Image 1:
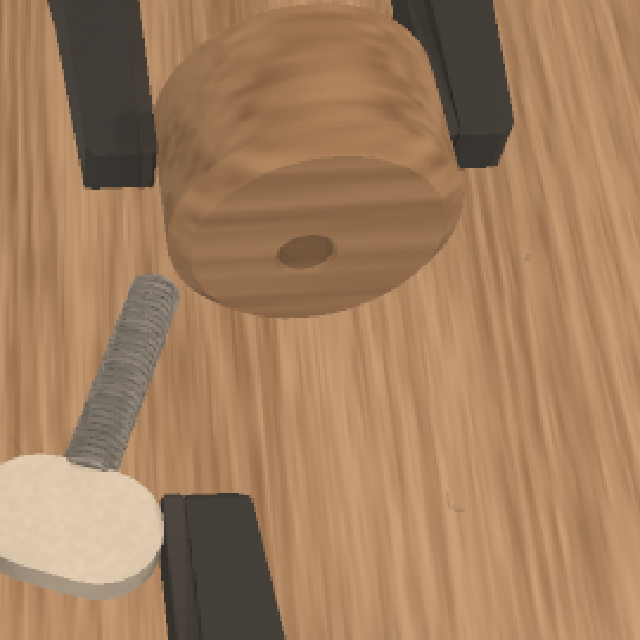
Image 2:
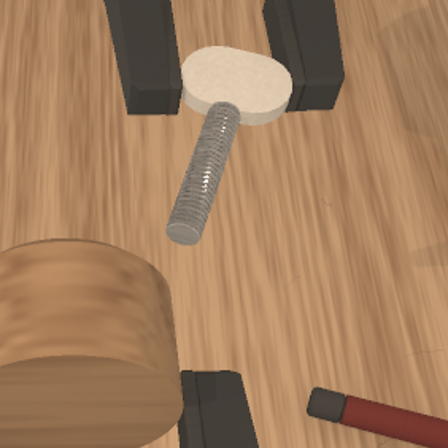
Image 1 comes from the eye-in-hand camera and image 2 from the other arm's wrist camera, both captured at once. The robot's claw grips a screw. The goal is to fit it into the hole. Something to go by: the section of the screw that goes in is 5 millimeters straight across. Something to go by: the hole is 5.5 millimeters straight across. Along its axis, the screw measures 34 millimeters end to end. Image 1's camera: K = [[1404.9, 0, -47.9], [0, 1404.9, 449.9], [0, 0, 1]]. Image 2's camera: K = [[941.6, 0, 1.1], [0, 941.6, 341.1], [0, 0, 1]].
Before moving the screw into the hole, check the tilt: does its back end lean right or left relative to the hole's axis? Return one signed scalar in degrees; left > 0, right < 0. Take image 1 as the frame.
19.8

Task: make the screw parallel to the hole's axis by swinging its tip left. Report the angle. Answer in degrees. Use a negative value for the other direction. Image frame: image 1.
19.8

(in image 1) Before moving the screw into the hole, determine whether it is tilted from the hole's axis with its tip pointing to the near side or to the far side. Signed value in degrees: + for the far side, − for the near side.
8.1

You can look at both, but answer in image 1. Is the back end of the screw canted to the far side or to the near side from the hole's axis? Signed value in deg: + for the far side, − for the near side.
-8.1

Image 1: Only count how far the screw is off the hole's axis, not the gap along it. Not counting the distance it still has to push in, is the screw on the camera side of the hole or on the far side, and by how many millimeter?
On the camera side, 7.9 mm.

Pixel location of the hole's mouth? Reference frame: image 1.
x=306, y=254

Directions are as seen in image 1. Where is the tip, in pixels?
x=156, y=290

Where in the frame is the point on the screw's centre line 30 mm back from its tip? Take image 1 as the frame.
x=61, y=543

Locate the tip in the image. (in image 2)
x=182, y=235

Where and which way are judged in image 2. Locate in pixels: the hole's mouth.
x=65, y=301

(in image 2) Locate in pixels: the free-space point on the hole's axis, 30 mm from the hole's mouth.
x=57, y=138

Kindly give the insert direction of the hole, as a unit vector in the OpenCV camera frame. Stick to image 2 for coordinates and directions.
[0.00, 0.86, -0.52]

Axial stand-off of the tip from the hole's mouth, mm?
7.2 mm

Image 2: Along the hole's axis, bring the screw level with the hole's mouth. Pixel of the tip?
x=188, y=278

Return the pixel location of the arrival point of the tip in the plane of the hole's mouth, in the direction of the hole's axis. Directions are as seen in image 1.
x=149, y=232

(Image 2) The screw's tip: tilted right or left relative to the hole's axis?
Left
